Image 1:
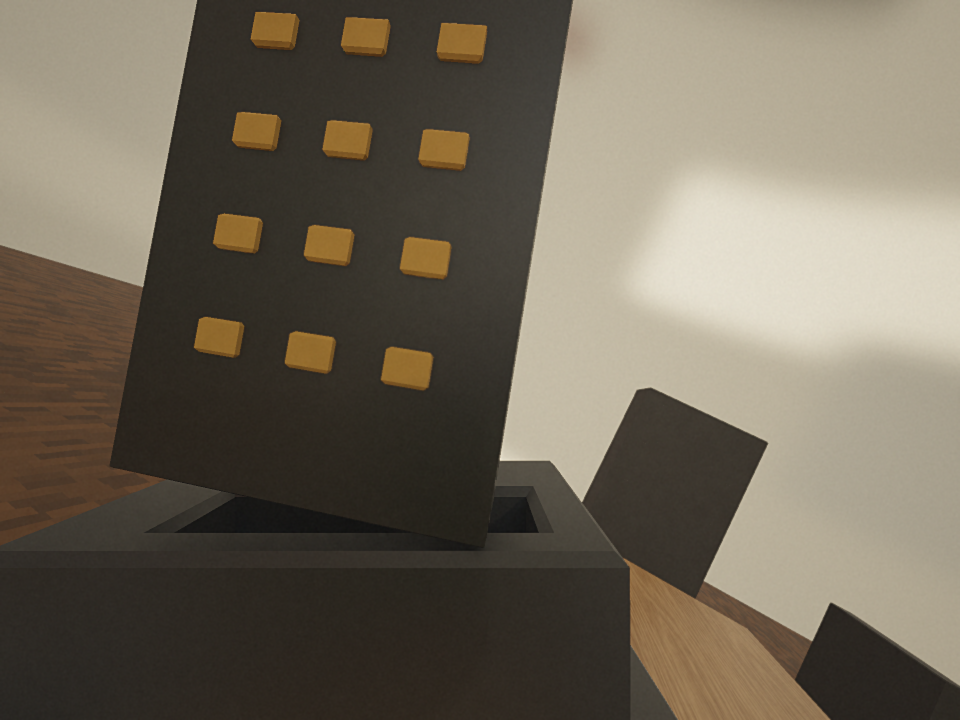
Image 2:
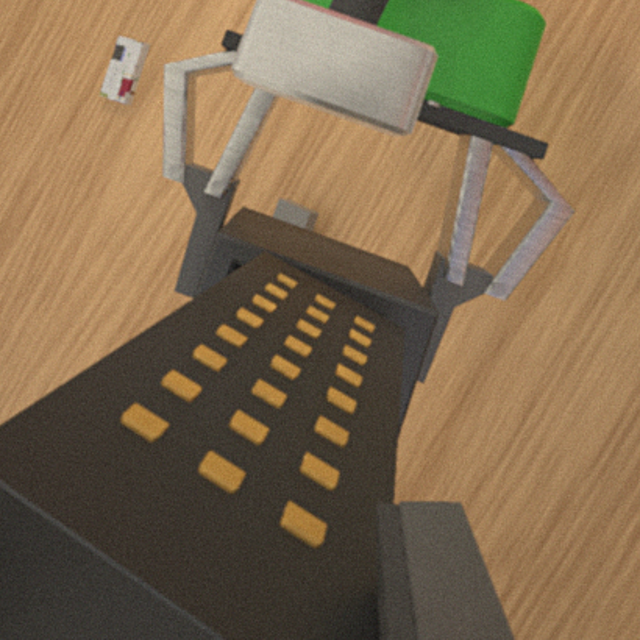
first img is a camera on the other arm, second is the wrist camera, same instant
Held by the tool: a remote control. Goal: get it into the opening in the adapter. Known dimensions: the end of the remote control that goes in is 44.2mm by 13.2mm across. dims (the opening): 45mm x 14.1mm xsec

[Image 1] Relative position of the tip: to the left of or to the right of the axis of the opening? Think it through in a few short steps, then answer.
Tip at (316, 488), opening at (368, 505)
Gap along the axis ≈ 3.8 mm
Pushed straight in, it lands at (316, 518)
Its miss has a component of 52.2 px to the left
Scale that way ≈ 8.09 px/mm
Offset = 52.2 / 8.09 = 6.5 mm
Answer: left
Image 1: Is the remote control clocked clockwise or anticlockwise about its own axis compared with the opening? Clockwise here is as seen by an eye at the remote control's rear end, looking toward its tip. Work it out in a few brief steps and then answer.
Across its tip, its midline runs from (160, 455) to (488, 524)
Matched to the opening, that would run from (143, 459) to (489, 516)
So it's rolled about 6° clockwise
Answer: clockwise
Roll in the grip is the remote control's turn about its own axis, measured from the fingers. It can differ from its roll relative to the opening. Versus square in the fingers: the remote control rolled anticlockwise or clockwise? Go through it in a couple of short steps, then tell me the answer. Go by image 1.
Across its tip, its midline runs from (160, 455) to (488, 524)
Square in the fingers, that would run from (96, 479) to (478, 494)
So it's rolled about 26° clockwise
Answer: clockwise
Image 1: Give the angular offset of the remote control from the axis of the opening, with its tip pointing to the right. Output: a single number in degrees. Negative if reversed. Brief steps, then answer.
Tip at (316, 488)
50 mm back along its center line: (382, 103)
If it were straight, that would be at (317, 93)
The difference has a component of 66.1 px to the right
At about 8.34 px/mm, that's 66.1 / 8.34 = 7.9 mm
Its rear end leans asin(7.9 / 50) = 9° that way, so its tip points to the left
Answer: -9
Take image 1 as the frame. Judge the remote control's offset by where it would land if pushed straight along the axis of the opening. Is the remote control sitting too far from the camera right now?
No
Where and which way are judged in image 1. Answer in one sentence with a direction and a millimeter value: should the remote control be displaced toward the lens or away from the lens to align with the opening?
It should be displaced 2.3 mm away from the lens.
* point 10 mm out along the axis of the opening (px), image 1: (368, 432)
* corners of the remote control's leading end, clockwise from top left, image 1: (109, 467), (201, 446), (492, 505), (484, 549)
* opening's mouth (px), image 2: (300, 314)
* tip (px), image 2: (323, 310)
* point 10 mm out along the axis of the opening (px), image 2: (299, 325)
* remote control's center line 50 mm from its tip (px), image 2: (285, 373)
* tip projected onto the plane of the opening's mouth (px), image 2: (322, 306)
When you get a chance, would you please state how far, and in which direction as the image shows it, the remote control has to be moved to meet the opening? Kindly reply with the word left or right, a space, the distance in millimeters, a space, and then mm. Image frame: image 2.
left 6.4 mm
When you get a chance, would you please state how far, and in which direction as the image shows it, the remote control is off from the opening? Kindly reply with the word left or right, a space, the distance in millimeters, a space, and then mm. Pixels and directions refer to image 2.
right 6.4 mm
